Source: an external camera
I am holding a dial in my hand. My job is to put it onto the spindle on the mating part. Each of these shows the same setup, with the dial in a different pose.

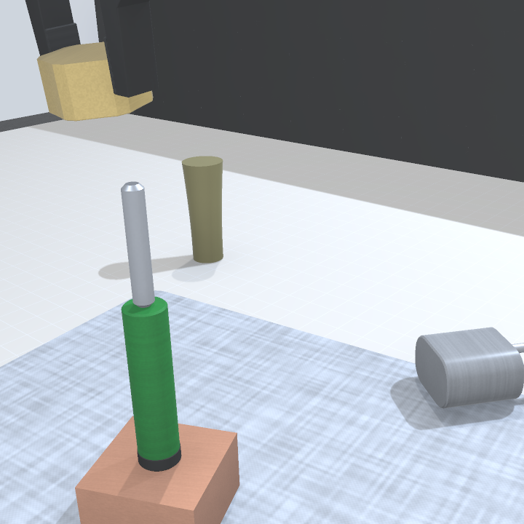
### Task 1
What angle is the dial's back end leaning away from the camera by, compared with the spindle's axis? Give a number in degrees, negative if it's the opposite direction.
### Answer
-4

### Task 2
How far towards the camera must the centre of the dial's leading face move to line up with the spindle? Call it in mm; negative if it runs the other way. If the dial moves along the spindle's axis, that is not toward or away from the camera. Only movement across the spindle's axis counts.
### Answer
9.9

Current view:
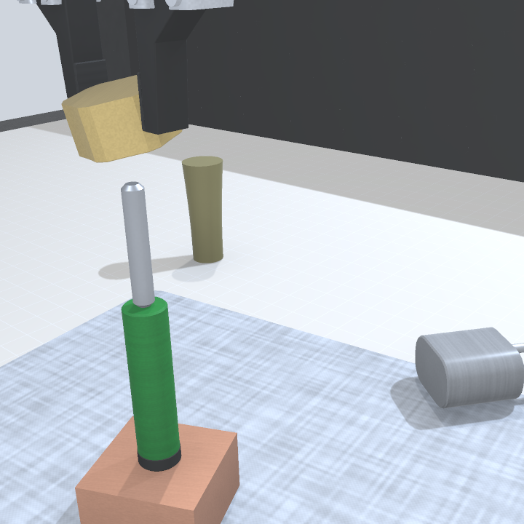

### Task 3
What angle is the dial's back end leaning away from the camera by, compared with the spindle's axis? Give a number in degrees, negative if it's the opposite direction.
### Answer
-2

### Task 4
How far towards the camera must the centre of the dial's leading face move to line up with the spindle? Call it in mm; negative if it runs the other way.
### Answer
-0.8

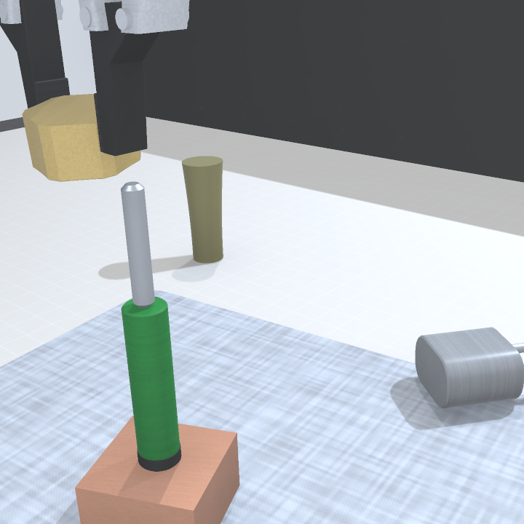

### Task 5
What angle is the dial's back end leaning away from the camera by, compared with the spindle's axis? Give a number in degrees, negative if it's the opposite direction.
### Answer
-7

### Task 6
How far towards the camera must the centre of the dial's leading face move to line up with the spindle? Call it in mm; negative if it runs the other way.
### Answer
-0.9
